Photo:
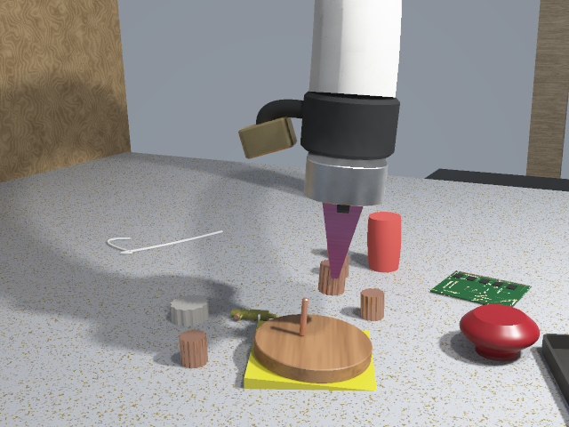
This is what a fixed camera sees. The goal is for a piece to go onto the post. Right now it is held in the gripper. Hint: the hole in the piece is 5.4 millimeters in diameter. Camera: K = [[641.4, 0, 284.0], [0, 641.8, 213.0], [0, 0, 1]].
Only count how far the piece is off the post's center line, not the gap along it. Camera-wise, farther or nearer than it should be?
Farther
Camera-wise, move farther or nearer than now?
Nearer
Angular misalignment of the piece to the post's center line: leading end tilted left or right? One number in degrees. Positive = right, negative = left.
0
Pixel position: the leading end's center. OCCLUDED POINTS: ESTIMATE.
(331,290)
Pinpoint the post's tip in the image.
(305,298)
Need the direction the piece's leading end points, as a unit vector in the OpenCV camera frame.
[-0.07, 0.96, 0.28]
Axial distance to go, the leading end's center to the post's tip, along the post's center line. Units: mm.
0 mm
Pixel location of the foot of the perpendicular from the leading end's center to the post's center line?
(305,298)
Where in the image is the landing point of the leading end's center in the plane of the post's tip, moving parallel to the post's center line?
(331,290)
